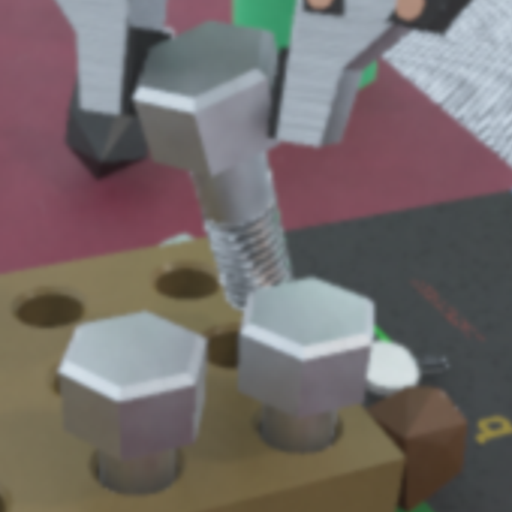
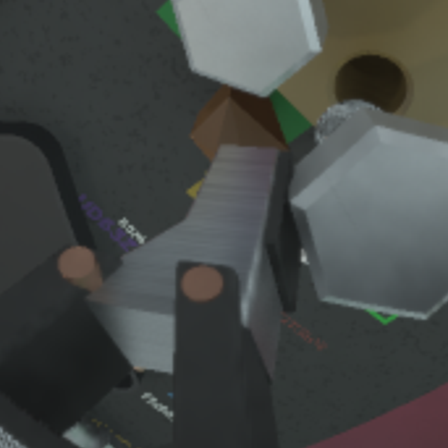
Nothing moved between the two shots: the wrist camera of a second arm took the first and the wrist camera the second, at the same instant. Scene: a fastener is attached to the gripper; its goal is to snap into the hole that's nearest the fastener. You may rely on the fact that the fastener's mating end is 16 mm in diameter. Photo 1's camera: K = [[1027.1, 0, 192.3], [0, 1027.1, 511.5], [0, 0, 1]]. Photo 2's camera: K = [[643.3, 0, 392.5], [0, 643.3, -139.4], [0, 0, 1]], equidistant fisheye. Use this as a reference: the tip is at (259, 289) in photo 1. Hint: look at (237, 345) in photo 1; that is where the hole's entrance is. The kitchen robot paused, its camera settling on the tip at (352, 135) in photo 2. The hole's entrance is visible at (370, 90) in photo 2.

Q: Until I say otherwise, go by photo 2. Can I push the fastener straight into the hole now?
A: No. Swing the fastener's rear end 8 degrees left and 16 degrees to the far side, pivoting on its tip. Move the fastener 2.8 mm right and 5.0 mm to the near side. Then push it straight in.
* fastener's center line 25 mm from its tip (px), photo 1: (237, 199)
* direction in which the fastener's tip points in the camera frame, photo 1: [0.24, 0.58, 0.78]
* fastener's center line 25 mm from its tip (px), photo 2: (368, 167)
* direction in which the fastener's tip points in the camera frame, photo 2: [-0.17, 0.19, 0.97]
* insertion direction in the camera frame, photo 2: [0.00, -0.07, 1.00]
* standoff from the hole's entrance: 12.8 mm
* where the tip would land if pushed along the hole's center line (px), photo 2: (355, 108)
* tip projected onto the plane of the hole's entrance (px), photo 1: (256, 337)
